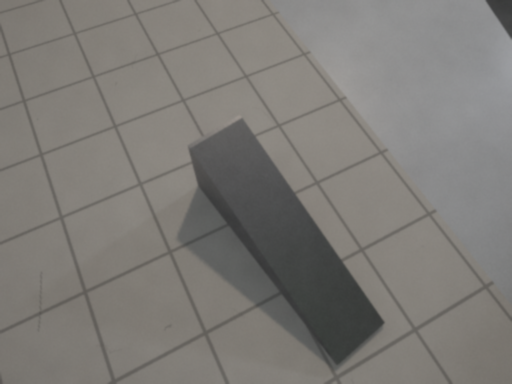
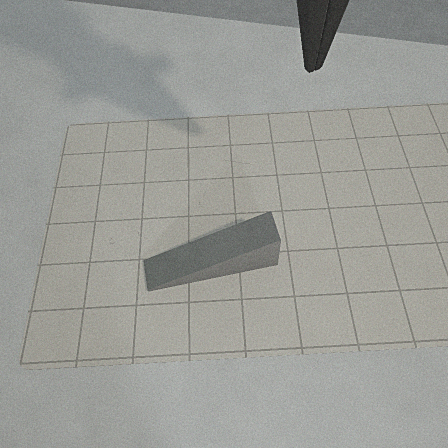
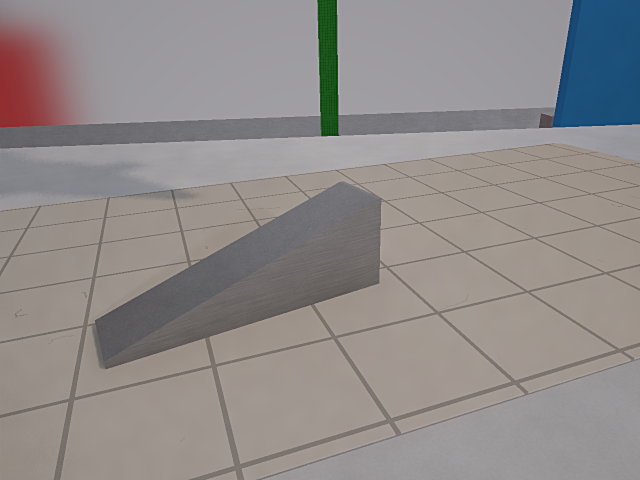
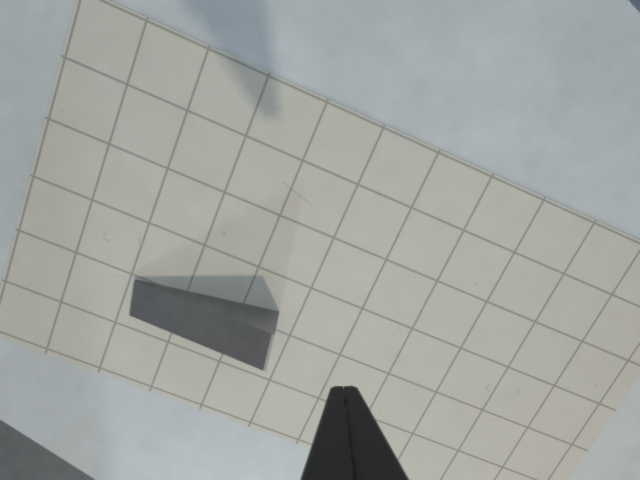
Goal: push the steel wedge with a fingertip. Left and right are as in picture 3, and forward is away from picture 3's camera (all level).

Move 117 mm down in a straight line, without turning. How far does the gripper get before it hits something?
All the way
